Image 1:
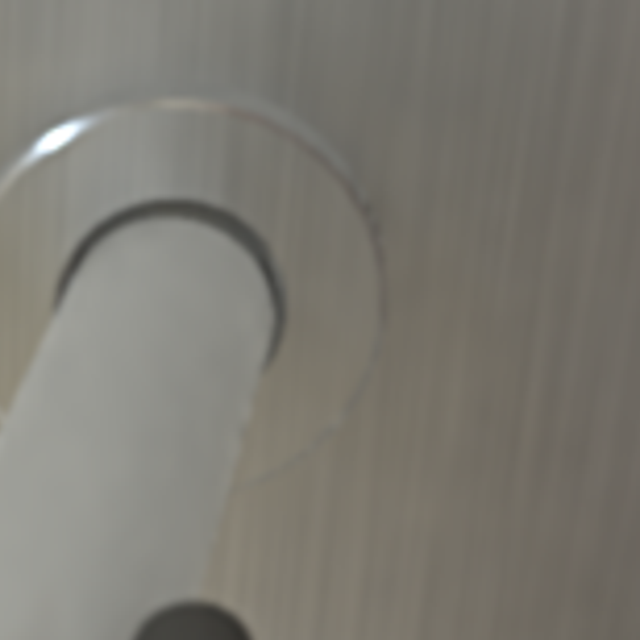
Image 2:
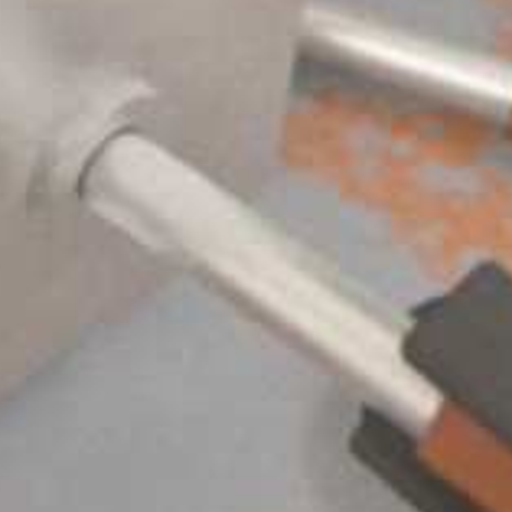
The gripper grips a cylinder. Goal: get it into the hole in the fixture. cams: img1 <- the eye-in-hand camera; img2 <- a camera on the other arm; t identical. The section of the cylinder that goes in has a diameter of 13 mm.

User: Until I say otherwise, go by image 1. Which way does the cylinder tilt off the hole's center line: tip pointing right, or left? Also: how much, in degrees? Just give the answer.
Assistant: right, 8°
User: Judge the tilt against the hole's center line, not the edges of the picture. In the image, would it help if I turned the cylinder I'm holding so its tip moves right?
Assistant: No
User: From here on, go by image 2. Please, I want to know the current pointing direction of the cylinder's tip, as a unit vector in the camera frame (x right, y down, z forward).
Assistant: [-0.69, -0.52, 0.50]
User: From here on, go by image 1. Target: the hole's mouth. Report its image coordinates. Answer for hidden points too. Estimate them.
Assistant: [170, 309]
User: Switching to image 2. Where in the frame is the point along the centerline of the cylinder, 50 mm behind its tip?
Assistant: [367, 346]
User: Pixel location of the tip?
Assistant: [114, 170]
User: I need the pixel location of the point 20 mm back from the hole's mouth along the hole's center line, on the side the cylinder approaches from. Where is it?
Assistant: [206, 241]
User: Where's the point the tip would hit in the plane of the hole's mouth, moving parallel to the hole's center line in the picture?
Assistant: [110, 167]
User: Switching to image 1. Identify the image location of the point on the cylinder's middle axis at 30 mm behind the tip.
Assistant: [87, 532]
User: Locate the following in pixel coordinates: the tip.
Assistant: [169, 315]
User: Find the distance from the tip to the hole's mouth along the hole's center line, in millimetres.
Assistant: 1.0 mm
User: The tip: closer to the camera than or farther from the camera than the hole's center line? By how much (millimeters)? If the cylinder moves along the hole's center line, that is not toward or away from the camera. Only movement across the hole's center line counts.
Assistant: 0.0 mm
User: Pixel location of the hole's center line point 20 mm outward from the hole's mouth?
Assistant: [166, 436]
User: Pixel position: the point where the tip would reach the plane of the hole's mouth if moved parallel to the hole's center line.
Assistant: [169, 309]
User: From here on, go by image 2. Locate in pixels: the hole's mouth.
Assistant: [110, 167]
